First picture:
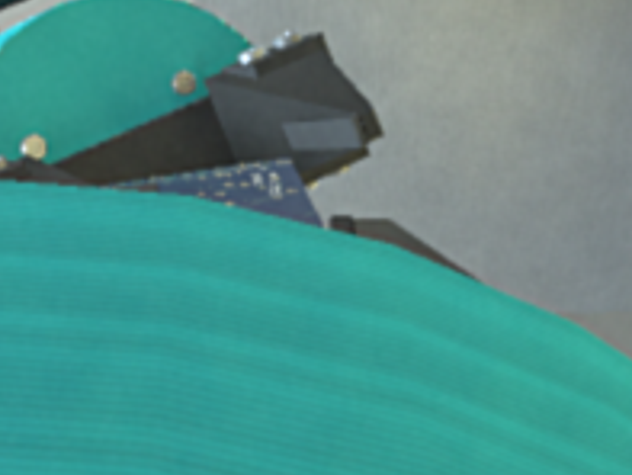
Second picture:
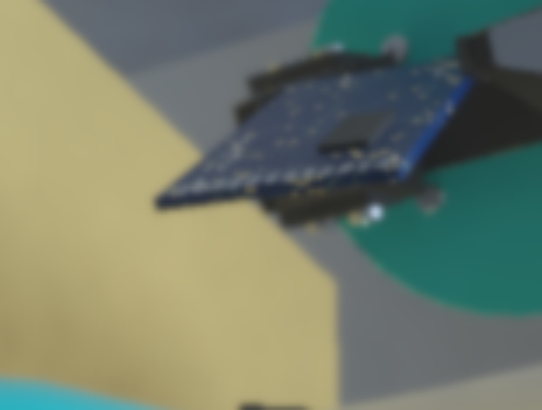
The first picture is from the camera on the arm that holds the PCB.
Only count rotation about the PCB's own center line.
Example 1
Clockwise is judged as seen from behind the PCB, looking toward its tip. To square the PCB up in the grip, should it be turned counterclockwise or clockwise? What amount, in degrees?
8° clockwise
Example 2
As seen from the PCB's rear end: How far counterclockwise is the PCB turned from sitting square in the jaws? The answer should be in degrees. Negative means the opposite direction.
8
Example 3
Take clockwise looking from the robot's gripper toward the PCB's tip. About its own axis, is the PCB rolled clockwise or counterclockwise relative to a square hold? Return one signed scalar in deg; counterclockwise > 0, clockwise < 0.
8
